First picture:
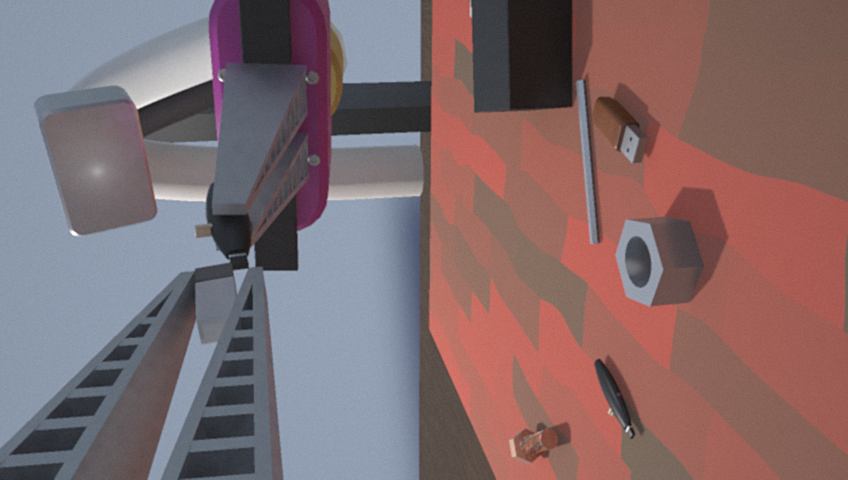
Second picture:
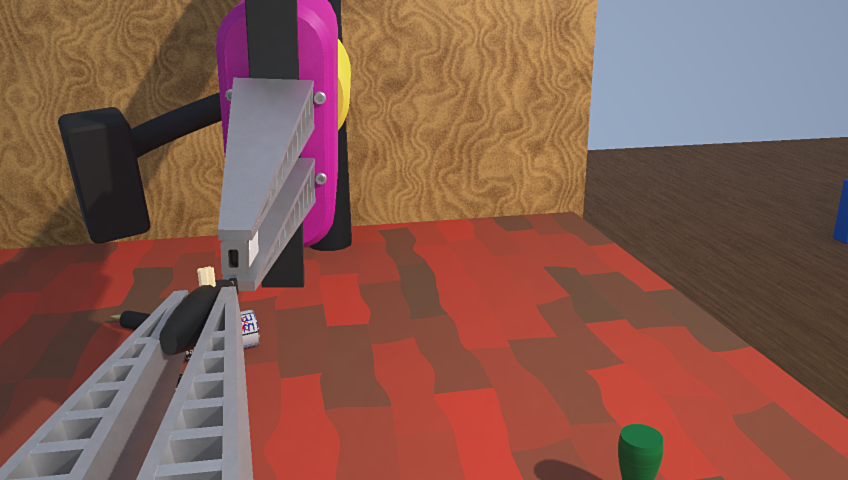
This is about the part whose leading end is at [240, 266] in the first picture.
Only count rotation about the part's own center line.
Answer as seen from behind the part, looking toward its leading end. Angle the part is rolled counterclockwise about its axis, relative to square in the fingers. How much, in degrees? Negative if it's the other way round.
0
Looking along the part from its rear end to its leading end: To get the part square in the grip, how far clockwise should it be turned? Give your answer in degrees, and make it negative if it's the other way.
0
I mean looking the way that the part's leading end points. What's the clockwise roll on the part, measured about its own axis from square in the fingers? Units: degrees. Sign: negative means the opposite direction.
0
